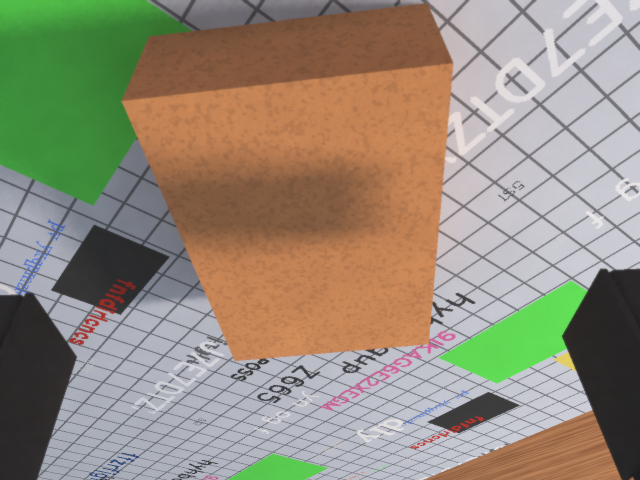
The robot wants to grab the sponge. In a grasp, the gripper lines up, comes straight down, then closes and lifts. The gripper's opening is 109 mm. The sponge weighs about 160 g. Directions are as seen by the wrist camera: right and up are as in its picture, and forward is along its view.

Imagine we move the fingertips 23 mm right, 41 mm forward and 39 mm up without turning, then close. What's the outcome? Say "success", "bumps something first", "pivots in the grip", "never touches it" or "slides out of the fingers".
bumps something first
